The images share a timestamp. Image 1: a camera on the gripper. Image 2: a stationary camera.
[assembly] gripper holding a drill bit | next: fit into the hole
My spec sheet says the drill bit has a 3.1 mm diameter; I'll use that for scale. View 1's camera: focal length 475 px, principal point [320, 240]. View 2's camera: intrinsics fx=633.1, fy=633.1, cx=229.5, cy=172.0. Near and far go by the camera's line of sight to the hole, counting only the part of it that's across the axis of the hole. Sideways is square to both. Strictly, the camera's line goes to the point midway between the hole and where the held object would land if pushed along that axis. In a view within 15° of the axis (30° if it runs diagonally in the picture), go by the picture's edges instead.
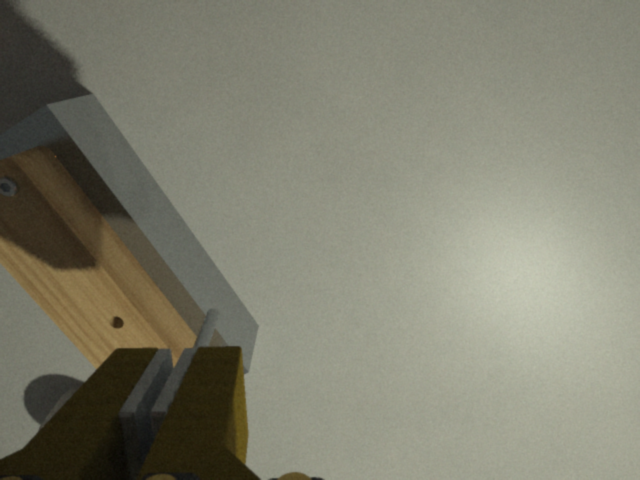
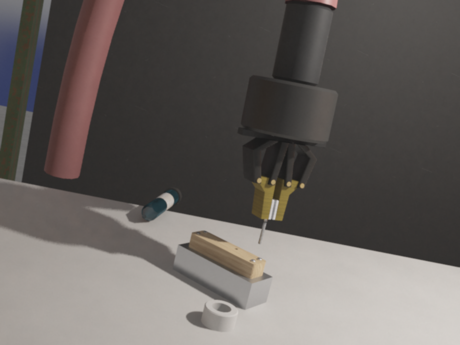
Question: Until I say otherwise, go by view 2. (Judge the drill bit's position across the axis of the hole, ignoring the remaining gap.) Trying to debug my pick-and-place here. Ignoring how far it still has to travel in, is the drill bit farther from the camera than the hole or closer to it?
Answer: Farther

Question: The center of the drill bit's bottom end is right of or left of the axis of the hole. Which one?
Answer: right

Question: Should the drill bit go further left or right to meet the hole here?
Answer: left

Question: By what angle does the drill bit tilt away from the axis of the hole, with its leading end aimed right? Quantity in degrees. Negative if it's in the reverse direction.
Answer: 0.0
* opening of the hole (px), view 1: [116, 322]
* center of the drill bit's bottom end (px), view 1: [213, 313]
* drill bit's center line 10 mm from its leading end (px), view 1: [204, 336]
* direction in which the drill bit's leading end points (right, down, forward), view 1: [0.00, -0.39, 0.92]
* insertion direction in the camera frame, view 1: [0.00, -0.39, 0.92]
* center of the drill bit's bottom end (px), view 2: [259, 243]
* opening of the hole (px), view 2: [236, 248]
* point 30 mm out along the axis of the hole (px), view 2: [243, 219]
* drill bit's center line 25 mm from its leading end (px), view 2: [265, 219]
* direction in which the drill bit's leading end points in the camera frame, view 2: [-0.23, 0.95, 0.22]
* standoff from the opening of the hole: 4.8 mm
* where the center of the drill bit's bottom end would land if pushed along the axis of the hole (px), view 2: [258, 248]
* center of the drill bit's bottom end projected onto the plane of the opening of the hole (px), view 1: [217, 303]
